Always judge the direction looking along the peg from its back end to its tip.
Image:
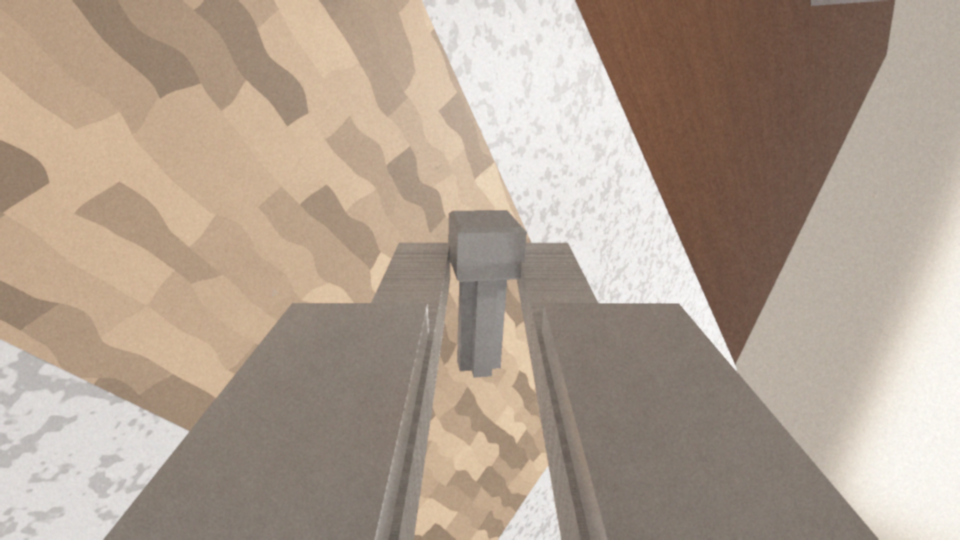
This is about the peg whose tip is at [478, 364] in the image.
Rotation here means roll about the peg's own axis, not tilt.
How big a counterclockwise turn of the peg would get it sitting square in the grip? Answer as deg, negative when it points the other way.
-11

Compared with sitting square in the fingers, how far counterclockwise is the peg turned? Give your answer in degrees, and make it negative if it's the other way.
11
